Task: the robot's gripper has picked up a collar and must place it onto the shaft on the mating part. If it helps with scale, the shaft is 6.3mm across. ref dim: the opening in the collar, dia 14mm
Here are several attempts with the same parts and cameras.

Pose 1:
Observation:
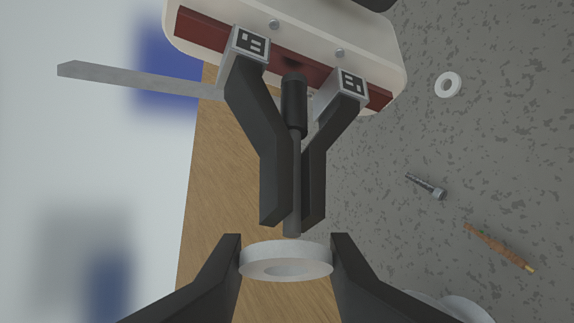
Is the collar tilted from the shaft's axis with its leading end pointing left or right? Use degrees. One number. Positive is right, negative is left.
-2

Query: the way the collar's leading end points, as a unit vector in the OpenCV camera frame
[-0.01, -0.83, 0.55]

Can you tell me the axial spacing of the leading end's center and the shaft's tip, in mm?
6.5 mm

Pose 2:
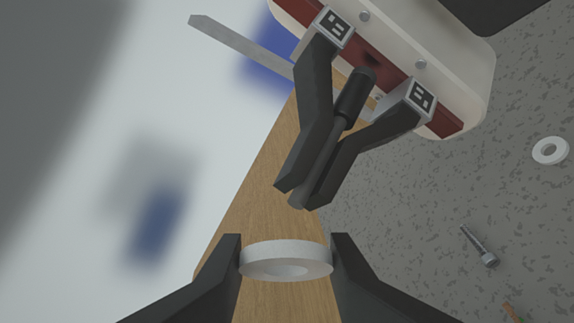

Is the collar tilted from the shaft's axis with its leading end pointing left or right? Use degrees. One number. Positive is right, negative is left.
-27

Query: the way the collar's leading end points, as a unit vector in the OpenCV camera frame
[-0.01, -0.83, 0.55]

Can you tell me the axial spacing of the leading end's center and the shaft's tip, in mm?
16.7 mm

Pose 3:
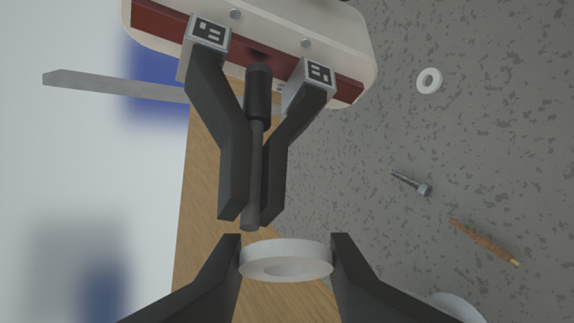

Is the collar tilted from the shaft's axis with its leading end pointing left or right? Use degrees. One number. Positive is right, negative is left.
0

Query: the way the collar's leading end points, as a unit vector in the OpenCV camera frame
[-0.01, -0.82, 0.57]

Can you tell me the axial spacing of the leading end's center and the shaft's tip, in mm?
6.3 mm

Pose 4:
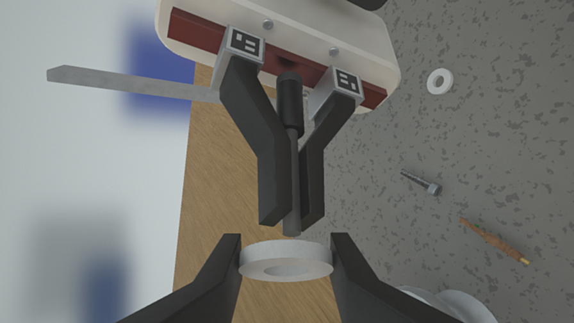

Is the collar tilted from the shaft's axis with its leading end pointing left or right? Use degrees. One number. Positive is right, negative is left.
0

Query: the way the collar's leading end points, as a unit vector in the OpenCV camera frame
[-0.01, -0.83, 0.55]

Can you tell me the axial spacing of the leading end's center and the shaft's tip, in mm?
6.9 mm

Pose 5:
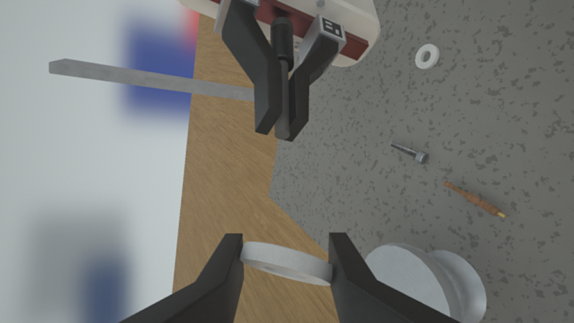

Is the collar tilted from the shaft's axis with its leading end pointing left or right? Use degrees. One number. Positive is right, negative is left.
+15

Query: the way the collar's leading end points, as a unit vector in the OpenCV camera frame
[0.25, -0.87, 0.42]

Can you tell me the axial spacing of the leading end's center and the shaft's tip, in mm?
49.5 mm
